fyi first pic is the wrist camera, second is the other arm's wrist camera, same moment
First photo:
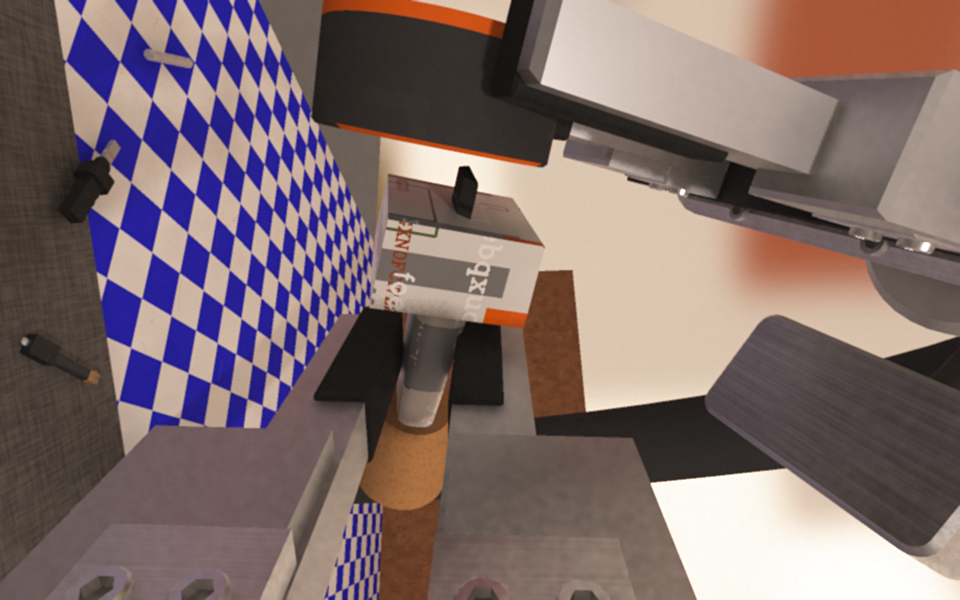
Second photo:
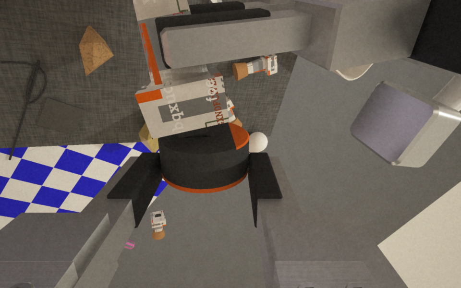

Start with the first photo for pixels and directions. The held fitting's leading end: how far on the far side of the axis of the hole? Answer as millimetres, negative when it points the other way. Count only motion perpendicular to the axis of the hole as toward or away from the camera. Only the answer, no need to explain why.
1.8
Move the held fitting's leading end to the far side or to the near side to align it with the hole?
Near side
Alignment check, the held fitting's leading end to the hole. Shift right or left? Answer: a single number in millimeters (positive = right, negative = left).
-5.3
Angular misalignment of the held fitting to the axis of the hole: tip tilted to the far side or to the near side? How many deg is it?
Near side, 10 degrees
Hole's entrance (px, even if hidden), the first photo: (440, 146)
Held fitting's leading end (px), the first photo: (467, 172)
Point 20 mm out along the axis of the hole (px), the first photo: (420, 263)
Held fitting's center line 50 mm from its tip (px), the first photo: (414, 403)
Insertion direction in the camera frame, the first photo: [0.19, -0.94, -0.27]
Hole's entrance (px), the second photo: (197, 136)
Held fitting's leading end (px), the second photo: (194, 133)
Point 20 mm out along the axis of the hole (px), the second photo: (194, 86)
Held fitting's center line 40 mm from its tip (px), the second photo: (164, 18)
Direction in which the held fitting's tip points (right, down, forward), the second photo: [0.18, 0.89, 0.42]
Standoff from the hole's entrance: 3.3 mm
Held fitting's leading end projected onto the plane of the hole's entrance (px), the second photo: (195, 141)
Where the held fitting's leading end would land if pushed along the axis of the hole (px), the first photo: (471, 152)
